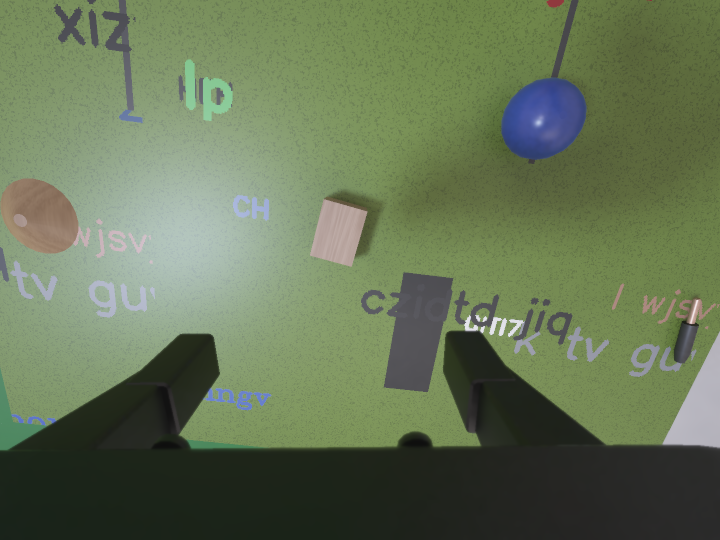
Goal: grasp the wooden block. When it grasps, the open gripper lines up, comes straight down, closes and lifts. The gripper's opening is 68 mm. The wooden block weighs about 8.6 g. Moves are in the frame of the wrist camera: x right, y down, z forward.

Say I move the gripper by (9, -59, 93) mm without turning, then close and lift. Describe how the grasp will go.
It's held firmly, and lifts cleanly.
